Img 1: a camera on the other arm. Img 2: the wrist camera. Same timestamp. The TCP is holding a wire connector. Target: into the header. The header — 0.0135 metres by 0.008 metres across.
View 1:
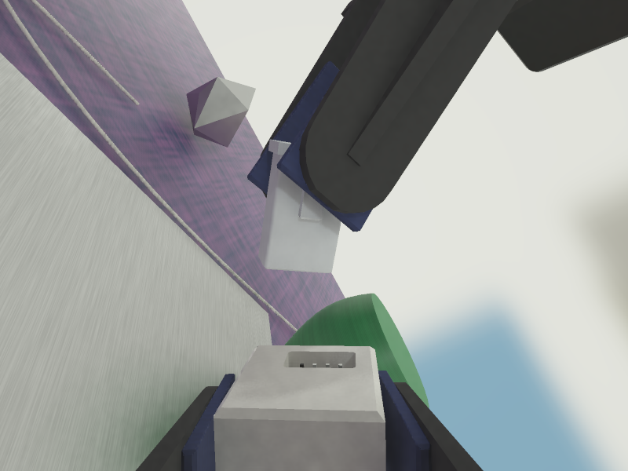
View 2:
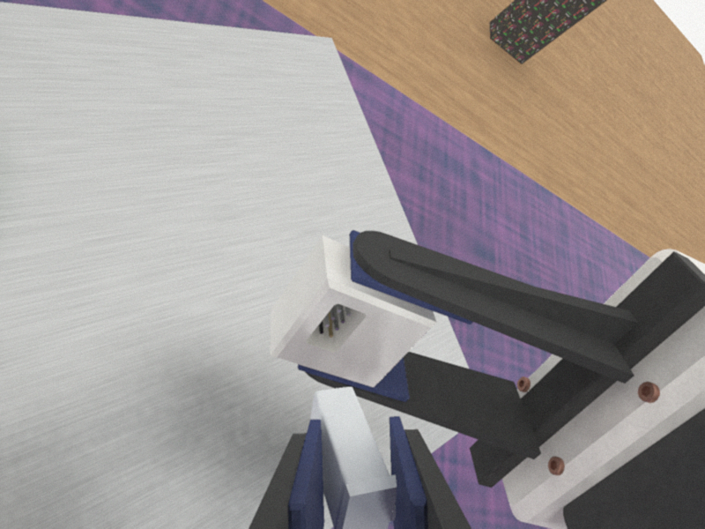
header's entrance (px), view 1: (320, 359)
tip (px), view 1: (294, 265)
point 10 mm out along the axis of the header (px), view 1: (319, 308)
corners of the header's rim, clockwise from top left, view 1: (288, 351), (355, 351), (355, 368), (282, 367)
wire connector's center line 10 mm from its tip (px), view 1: (302, 213)
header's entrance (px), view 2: (335, 329)
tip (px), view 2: (329, 412)
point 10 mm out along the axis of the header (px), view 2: (339, 365)
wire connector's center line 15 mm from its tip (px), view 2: (353, 480)
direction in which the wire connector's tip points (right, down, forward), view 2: [-0.31, -0.51, 0.81]
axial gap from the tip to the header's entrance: 18.2 mm
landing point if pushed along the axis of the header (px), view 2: (323, 341)
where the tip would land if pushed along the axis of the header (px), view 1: (297, 358)

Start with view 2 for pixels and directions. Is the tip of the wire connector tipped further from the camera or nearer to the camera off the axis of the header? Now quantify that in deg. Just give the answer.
6° further

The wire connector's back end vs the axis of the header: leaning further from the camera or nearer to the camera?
nearer

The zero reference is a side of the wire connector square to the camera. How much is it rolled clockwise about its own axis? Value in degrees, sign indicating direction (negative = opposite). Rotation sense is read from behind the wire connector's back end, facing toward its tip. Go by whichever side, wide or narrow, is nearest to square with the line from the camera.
20

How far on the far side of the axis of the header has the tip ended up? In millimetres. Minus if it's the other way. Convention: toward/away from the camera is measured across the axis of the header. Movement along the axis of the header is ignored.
3.5

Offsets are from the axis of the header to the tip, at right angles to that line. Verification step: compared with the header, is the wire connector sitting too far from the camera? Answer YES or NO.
YES

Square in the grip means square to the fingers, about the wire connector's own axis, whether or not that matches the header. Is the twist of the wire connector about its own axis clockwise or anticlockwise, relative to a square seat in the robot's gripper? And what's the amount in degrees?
10° clockwise

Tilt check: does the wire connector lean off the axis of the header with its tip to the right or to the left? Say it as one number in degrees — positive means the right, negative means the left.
-12

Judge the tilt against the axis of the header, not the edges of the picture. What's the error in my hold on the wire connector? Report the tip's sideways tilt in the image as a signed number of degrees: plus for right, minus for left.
-12°

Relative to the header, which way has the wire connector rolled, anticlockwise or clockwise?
anticlockwise

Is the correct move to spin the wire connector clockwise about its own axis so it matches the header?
yes

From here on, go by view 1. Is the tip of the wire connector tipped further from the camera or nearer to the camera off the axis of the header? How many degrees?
7° further

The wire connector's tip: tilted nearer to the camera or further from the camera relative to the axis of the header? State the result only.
further
